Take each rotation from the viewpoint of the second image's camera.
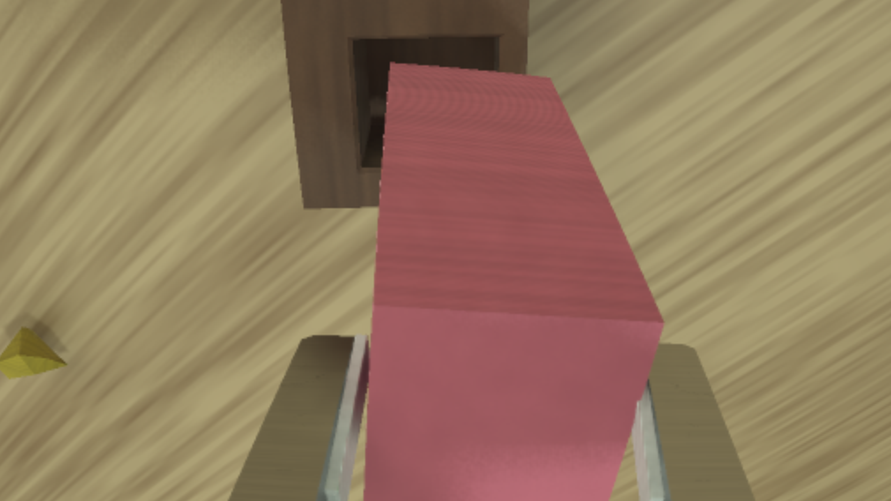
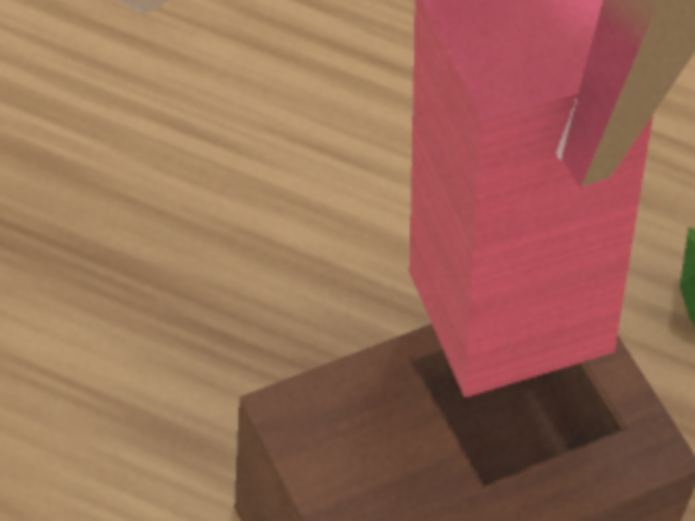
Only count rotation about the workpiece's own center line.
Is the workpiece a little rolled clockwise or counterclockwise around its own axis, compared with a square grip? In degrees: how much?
7° clockwise
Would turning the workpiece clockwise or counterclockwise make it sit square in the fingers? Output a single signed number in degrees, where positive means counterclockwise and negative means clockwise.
7
